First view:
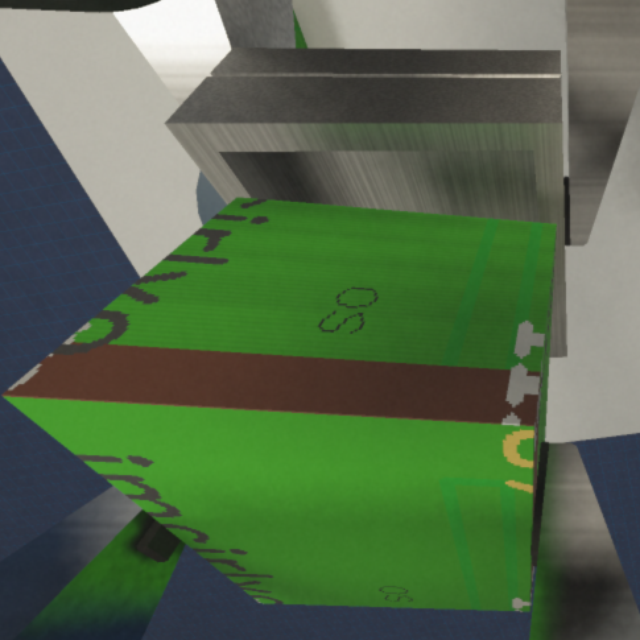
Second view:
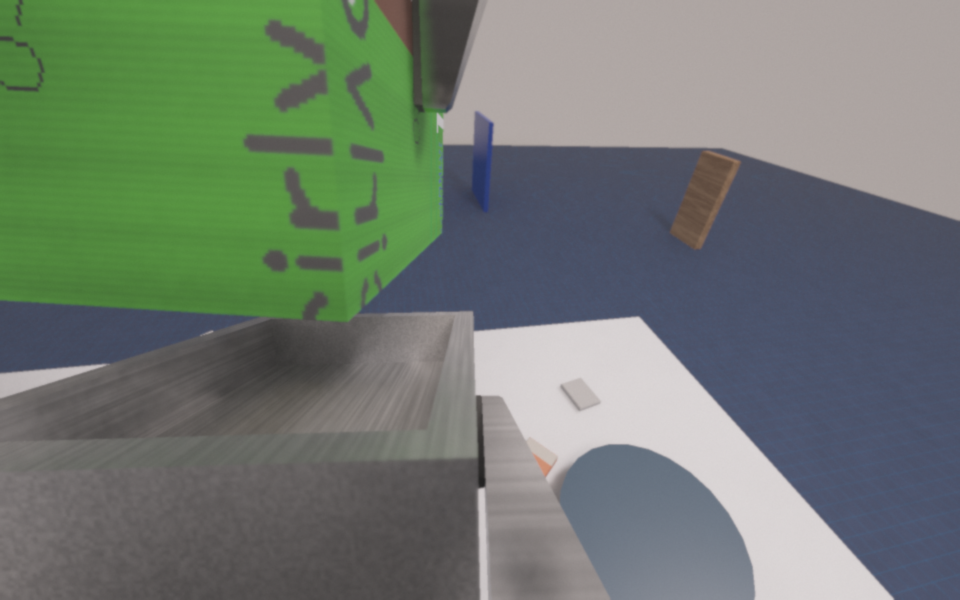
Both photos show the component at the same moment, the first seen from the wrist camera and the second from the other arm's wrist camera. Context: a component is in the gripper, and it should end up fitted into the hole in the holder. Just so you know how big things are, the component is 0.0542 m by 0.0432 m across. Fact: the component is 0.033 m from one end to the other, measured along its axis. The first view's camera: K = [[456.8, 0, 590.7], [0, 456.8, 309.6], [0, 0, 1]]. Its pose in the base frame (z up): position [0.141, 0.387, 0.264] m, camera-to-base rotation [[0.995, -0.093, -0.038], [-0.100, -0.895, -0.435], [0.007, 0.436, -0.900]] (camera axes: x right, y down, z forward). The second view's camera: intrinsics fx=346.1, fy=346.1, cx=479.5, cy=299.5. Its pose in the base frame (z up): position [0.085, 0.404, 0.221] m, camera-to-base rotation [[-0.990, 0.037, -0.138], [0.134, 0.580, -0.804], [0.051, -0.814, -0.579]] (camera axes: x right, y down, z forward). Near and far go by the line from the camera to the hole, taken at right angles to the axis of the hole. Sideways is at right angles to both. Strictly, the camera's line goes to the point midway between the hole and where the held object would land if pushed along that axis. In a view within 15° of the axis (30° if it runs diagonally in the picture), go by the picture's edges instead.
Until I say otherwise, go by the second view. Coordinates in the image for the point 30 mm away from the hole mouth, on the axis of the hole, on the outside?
(296, 165)
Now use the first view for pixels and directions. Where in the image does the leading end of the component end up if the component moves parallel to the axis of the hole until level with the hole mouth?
(441, 274)
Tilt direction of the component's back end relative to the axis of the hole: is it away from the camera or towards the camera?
towards
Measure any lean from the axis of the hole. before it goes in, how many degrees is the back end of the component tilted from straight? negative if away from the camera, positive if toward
+9°
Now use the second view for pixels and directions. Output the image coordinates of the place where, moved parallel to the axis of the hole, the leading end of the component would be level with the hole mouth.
(294, 349)
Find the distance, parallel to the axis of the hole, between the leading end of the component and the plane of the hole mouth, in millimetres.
16.8 mm
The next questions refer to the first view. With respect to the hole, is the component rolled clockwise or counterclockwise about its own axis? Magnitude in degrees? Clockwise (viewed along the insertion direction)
4° clockwise
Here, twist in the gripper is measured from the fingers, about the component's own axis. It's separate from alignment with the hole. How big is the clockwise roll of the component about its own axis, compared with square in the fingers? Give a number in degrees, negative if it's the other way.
4
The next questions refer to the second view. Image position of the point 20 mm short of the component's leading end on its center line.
(265, 111)
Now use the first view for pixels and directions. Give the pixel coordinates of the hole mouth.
(427, 276)
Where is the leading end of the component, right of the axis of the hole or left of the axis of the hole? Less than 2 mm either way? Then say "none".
right
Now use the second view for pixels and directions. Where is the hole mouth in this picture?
(312, 348)
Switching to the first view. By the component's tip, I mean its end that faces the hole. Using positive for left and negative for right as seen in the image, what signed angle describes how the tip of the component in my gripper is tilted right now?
-7°
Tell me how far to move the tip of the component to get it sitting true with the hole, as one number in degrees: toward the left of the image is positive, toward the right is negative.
7°
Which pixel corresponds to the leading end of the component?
(428, 345)
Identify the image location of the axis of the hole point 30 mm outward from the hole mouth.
(397, 417)
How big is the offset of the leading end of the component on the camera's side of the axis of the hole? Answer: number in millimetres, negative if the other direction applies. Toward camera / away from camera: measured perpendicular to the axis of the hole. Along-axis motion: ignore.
1.5
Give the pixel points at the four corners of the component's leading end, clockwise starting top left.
(237, 196), (556, 223), (545, 436), (343, 425)
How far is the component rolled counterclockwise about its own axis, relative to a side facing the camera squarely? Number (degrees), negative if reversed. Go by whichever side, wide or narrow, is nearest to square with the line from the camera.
21
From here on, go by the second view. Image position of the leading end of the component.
(284, 249)
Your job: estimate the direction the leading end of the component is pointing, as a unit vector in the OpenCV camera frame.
[-0.05, 0.94, 0.33]
